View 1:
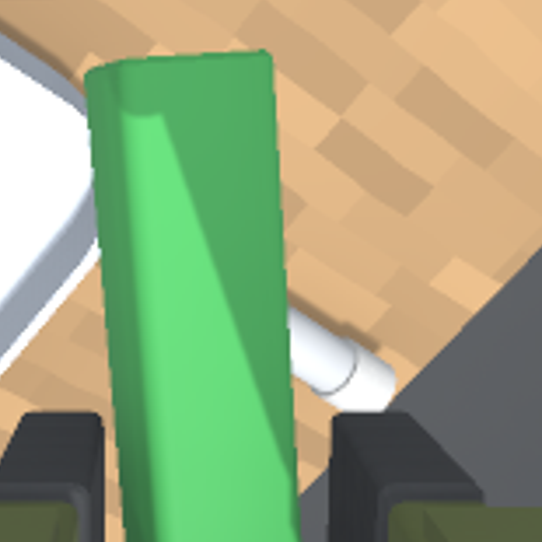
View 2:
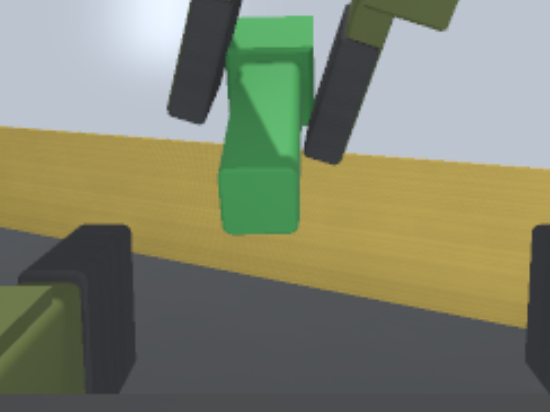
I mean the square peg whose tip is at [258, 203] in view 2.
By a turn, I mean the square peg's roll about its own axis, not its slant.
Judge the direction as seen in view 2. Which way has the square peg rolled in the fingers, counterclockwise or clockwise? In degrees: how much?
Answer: counterclockwise, 18°

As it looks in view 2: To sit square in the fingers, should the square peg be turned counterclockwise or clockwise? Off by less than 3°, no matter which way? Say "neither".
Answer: clockwise

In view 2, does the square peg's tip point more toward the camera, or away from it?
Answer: toward

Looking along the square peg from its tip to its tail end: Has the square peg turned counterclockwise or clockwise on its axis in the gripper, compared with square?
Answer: counterclockwise

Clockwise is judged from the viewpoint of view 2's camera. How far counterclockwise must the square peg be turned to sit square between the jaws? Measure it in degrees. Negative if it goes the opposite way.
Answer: -18
